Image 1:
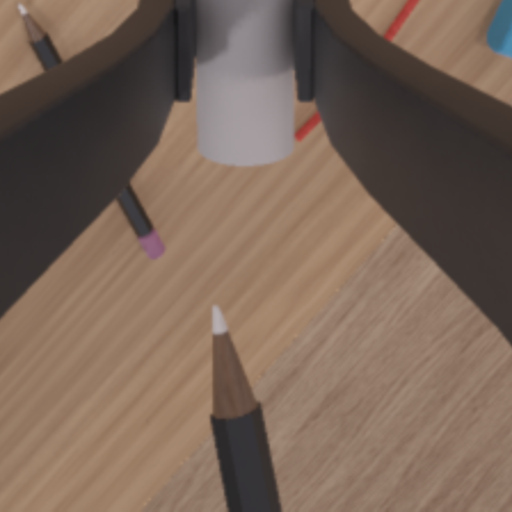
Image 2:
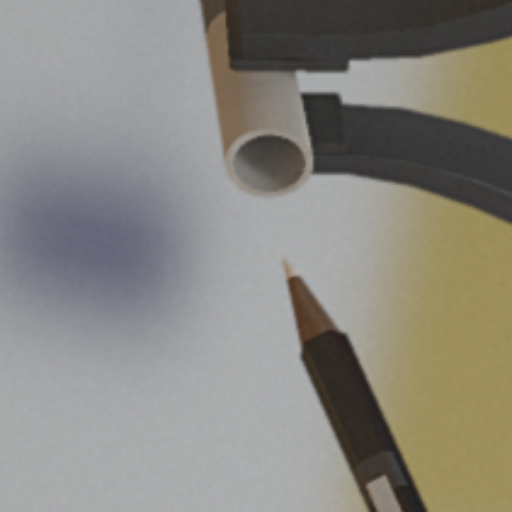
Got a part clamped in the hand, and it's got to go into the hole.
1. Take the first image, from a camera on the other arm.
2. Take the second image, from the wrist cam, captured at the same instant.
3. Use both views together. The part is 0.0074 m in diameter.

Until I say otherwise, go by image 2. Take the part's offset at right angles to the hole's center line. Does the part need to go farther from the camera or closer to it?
Farther from the camera, by 4.6 mm.
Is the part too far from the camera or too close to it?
Too close to the camera, by 4.6 mm.
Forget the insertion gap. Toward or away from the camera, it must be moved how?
Away from the camera
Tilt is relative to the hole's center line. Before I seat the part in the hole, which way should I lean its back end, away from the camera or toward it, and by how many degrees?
Toward the camera, by 13 degrees.
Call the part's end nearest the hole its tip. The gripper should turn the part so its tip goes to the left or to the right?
So the tip goes to the right.
